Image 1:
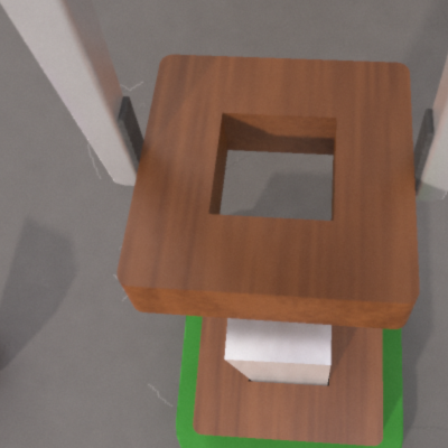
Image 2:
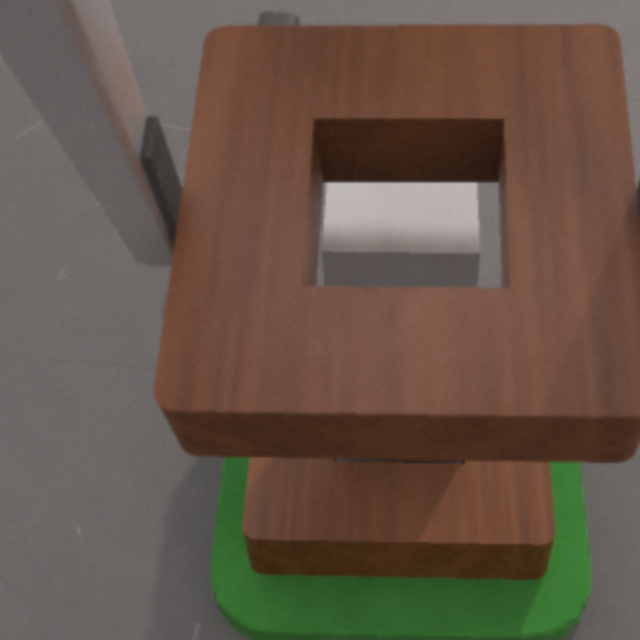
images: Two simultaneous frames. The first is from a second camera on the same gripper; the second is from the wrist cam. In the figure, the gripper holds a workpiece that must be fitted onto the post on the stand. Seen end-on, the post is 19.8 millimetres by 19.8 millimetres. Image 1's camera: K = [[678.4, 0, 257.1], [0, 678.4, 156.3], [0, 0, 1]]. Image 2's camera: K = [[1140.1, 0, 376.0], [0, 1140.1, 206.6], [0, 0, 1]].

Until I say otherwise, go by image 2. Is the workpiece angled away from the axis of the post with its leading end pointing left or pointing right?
Right
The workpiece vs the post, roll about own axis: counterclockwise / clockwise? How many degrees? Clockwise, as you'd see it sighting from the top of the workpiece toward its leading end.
1 deg clockwise
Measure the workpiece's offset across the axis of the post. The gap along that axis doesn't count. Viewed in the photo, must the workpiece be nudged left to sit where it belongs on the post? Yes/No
Yes
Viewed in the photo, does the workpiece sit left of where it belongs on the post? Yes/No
No
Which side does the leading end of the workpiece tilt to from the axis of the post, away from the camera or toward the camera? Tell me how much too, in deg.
10 deg away
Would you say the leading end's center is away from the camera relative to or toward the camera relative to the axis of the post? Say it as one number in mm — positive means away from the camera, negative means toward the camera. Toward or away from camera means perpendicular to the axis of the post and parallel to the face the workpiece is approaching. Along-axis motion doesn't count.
-19
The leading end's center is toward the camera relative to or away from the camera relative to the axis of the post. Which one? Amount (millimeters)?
19 mm toward
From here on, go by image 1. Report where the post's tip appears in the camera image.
[279, 308]
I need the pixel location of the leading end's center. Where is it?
[276, 198]
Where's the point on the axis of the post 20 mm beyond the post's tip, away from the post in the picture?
[273, 287]
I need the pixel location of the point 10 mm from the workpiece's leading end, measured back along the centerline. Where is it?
[275, 171]
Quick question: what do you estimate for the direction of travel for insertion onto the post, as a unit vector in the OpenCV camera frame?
[0.08, 0.38, 0.92]
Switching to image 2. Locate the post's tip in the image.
[401, 194]
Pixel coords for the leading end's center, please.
[409, 258]
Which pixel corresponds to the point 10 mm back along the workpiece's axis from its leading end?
[407, 212]
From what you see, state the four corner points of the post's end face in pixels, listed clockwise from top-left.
[330, 140], [474, 141], [480, 253], [321, 251]
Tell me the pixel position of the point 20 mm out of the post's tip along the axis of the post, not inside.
[402, 79]
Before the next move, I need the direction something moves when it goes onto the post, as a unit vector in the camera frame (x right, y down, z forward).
[0.01, 0.67, 0.74]
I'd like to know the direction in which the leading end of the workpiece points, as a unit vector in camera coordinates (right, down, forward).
[0.04, 0.53, 0.85]
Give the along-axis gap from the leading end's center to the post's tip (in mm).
10
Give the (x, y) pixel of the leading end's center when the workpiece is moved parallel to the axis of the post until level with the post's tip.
[408, 310]
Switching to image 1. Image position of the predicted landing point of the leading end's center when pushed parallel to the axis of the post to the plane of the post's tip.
[279, 214]
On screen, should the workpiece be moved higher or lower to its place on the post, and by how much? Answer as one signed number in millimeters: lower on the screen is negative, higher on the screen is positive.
-19 mm
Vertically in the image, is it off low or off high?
High
